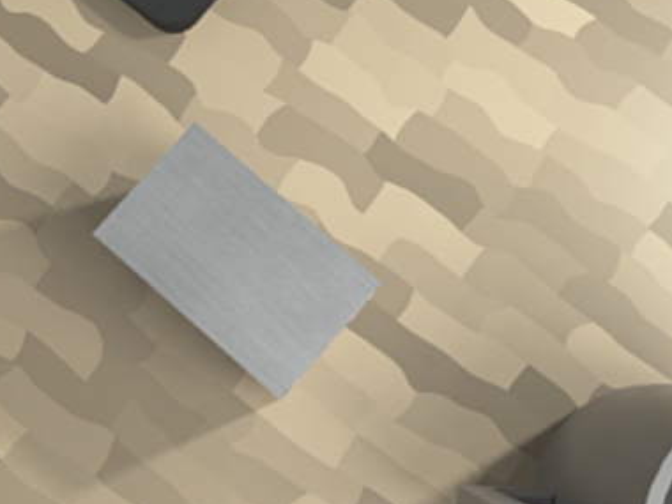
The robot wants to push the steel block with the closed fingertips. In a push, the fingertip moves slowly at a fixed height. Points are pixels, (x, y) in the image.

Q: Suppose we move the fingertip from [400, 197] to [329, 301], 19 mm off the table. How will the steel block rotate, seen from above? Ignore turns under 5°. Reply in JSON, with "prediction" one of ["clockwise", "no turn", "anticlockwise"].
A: {"prediction": "clockwise"}
